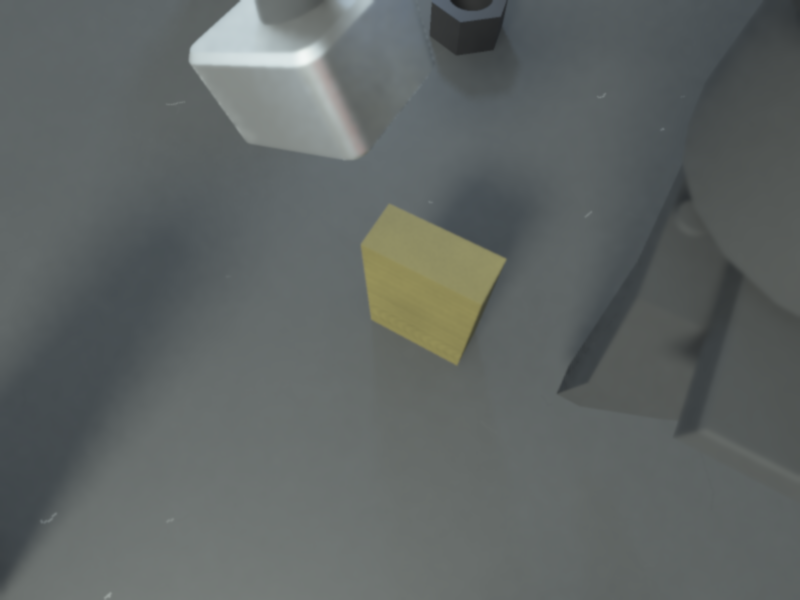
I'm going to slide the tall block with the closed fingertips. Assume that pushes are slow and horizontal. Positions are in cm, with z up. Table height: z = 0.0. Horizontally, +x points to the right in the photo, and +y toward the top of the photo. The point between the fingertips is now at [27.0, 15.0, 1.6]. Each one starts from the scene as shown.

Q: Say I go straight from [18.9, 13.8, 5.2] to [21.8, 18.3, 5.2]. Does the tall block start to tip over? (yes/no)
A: yes

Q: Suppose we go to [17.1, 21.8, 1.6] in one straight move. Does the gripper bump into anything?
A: Yes.
